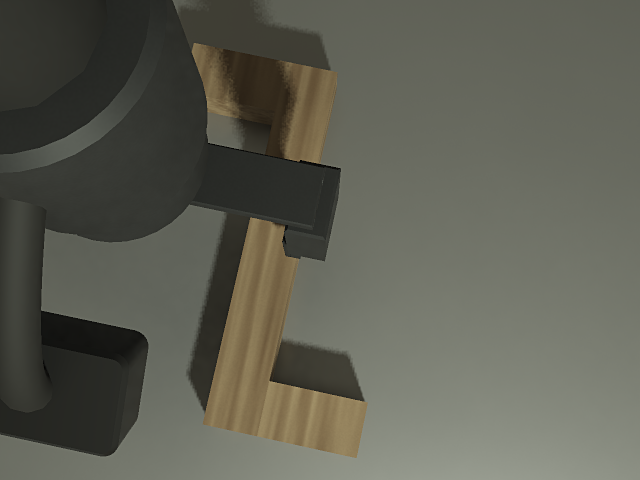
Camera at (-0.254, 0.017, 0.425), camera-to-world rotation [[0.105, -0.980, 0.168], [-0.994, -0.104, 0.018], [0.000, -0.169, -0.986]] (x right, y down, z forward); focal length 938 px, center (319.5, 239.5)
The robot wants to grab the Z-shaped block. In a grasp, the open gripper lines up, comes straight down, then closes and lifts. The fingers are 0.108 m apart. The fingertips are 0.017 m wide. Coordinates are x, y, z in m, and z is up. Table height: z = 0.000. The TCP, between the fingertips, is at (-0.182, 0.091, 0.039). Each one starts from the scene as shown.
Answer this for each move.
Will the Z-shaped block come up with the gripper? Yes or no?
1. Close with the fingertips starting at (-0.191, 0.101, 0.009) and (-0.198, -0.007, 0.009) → Yes
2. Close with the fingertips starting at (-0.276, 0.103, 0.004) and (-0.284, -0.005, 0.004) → No
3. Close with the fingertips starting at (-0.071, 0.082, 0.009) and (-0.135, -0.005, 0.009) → No
